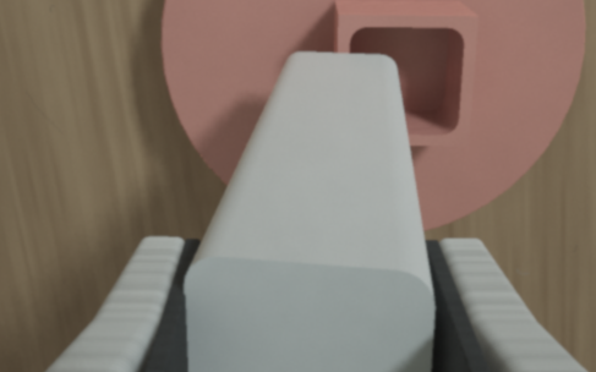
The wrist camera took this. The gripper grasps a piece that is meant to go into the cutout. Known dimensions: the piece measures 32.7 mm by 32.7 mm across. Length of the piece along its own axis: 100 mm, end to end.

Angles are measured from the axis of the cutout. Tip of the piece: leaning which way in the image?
Right

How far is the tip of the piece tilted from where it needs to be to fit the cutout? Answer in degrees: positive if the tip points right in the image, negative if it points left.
+5°

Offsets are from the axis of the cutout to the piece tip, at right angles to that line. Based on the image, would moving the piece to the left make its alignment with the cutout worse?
Yes

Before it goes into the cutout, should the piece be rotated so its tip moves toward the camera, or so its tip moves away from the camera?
It should be rotated so its tip moves toward the camera.

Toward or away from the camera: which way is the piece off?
Away from the camera
